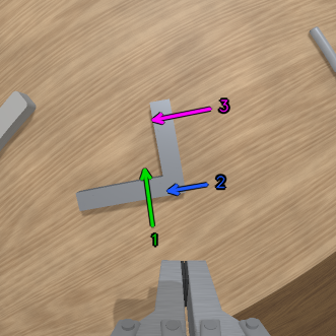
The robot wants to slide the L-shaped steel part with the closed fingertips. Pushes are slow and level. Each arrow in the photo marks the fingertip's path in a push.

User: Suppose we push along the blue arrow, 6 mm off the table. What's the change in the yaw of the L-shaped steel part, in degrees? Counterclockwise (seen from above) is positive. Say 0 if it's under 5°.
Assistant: -18

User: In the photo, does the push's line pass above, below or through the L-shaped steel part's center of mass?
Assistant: Below it

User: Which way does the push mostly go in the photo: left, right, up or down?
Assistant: left

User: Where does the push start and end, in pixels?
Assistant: From (206, 184) to (169, 191)
